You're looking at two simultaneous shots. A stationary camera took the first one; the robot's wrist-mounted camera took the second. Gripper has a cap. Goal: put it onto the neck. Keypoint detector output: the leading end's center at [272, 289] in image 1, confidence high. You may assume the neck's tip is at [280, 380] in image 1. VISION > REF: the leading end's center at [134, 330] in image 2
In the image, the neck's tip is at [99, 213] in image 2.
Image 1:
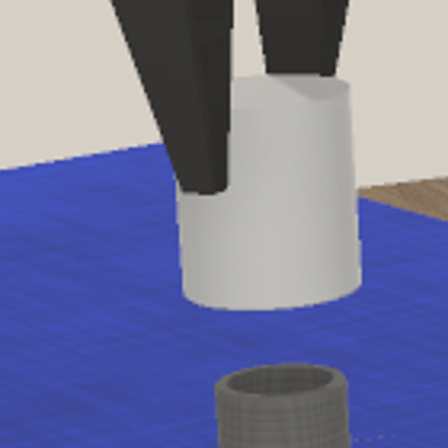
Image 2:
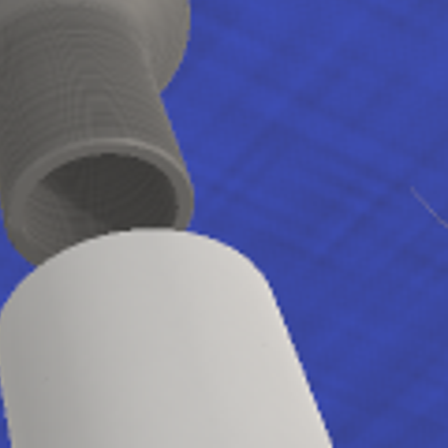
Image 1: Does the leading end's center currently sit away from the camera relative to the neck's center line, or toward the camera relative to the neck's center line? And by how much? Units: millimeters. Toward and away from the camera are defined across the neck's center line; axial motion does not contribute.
away, 0.1 mm

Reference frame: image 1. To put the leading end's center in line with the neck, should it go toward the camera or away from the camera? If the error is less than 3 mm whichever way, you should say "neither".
neither

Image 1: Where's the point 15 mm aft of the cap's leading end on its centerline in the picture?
[264, 168]

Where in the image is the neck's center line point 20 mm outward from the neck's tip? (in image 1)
[269, 220]

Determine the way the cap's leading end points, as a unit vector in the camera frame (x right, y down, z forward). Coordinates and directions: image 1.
[0.05, 0.97, 0.23]

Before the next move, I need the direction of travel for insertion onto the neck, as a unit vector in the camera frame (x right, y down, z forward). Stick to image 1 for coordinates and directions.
[0.05, 0.97, 0.23]

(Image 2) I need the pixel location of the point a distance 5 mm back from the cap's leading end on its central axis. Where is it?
[150, 389]

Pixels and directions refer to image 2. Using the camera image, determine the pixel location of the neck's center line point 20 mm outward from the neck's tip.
[163, 435]

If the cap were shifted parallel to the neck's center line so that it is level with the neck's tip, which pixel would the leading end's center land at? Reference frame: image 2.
[100, 211]

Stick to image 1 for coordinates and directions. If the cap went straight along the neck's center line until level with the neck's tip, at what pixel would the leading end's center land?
[278, 379]
